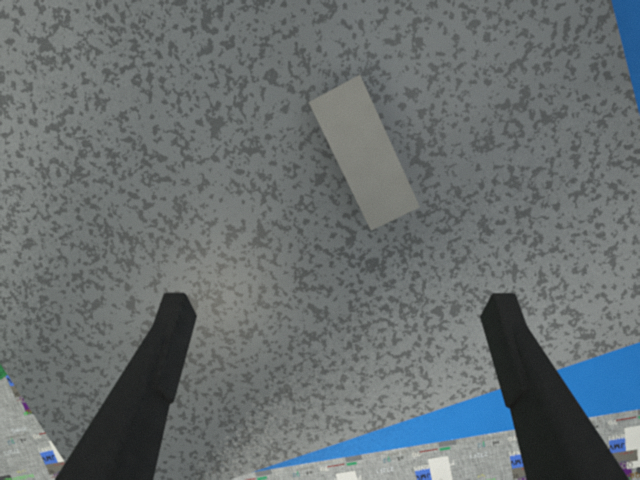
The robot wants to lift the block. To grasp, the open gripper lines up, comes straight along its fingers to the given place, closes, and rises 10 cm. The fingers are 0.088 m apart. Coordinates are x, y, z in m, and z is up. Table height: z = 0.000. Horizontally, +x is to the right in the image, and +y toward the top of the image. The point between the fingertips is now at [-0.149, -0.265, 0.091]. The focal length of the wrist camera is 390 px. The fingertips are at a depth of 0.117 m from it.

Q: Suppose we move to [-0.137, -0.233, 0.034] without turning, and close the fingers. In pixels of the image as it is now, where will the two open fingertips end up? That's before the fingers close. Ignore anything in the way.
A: [261, 183] and [469, 181]

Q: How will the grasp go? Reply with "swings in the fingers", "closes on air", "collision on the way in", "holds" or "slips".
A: closes on air

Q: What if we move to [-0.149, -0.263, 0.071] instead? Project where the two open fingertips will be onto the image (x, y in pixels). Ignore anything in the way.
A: [212, 277] and [463, 277]

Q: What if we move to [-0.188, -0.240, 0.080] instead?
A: [80, 216] and [353, 214]

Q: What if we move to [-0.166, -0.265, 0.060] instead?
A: [177, 272] and [407, 272]

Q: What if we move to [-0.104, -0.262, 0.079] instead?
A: [337, 282] and [610, 282]

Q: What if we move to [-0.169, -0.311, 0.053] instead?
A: [184, 368] and [390, 370]

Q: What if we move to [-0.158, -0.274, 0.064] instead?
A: [196, 297] and [430, 297]
